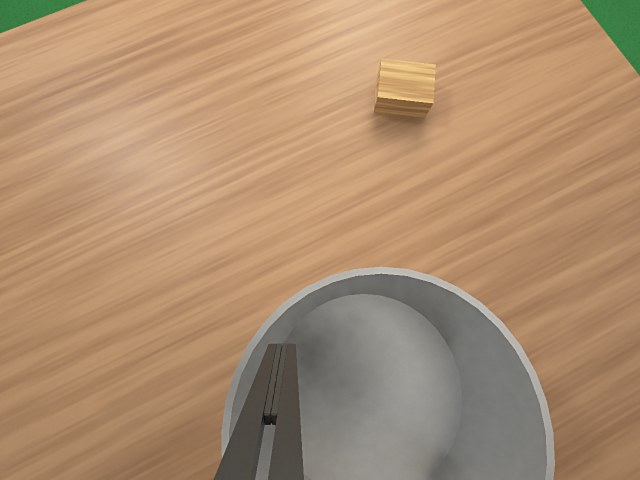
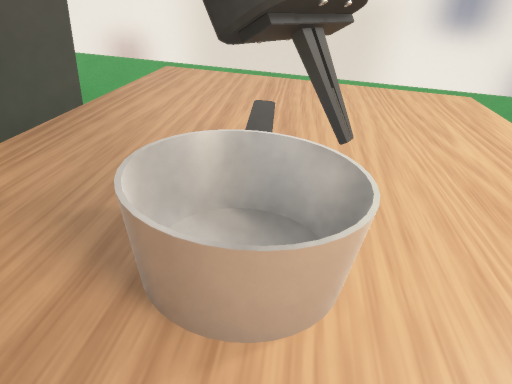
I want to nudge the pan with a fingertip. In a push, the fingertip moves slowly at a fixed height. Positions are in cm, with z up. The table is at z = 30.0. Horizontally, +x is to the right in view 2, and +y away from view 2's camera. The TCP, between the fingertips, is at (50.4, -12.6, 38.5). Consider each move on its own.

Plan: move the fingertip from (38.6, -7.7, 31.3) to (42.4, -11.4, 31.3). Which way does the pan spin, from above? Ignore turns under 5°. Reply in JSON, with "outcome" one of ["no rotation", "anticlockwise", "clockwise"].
{"outcome": "no rotation"}

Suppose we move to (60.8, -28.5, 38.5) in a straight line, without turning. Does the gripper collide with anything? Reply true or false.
false
